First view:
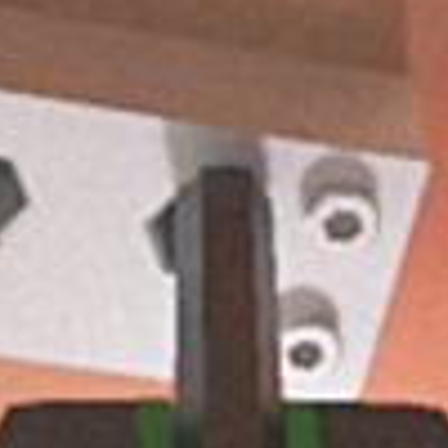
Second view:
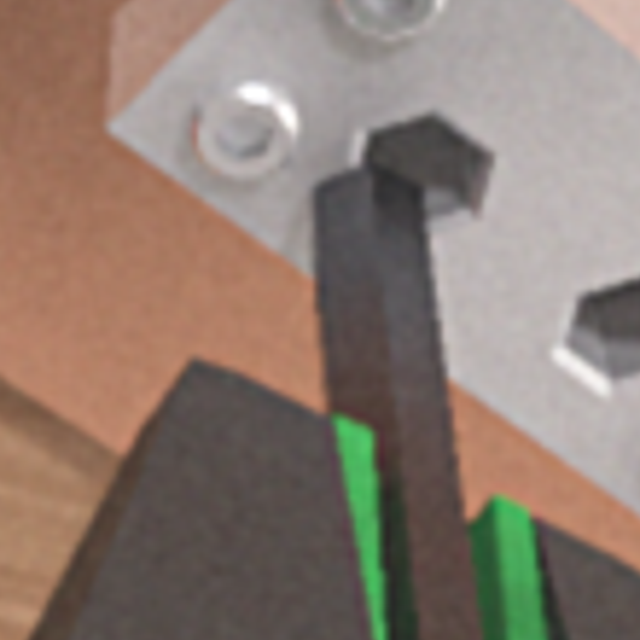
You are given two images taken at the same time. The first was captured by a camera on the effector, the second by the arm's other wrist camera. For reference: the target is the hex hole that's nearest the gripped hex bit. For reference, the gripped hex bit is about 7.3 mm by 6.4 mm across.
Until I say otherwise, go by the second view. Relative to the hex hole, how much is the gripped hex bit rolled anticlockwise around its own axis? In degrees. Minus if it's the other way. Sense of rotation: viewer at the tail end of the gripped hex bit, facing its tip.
10
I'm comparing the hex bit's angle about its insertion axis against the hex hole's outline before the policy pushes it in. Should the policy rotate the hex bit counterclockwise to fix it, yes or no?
No.
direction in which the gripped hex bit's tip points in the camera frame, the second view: [-0.10, -0.63, 0.77]
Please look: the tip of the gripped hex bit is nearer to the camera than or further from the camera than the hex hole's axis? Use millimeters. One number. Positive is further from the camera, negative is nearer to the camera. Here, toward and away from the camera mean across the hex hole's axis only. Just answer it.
2
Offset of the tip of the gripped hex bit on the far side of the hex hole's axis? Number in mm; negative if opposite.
2
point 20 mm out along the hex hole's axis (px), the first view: [213, 393]
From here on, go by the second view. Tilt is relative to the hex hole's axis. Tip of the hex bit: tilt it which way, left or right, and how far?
2° to the right
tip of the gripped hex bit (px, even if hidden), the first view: [224, 199]
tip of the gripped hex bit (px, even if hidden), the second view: [365, 208]
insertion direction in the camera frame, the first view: [-0.07, -0.61, 0.79]
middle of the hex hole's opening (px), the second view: [418, 177]
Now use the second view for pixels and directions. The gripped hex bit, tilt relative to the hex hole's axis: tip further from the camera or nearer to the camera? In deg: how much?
nearer, 1°
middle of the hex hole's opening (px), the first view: [202, 234]
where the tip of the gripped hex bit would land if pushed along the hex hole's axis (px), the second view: [365, 206]
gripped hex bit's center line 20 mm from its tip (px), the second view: [387, 423]
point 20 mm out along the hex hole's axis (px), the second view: [435, 383]
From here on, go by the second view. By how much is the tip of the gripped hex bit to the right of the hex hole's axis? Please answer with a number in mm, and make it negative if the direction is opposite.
-3
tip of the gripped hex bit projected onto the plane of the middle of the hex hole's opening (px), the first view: [224, 198]
